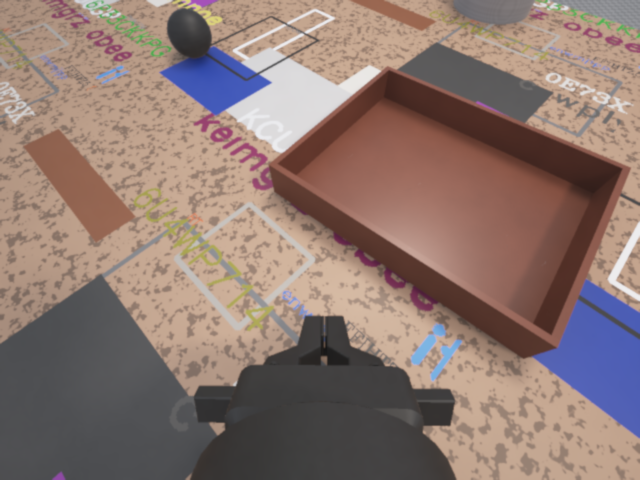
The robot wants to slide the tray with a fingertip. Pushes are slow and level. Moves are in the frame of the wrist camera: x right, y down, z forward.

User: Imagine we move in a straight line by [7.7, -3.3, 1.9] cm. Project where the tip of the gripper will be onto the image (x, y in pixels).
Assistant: [460, 258]

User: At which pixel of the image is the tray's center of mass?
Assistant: [437, 186]

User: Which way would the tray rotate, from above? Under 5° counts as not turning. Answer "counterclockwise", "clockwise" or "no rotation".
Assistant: counterclockwise

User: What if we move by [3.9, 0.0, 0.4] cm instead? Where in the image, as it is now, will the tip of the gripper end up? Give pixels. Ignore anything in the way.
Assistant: [399, 323]

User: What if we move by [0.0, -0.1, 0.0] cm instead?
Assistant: [324, 323]

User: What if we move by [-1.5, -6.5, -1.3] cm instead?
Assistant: [292, 192]

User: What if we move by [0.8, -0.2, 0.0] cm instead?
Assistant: [340, 321]

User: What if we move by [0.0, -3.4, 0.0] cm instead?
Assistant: [324, 258]
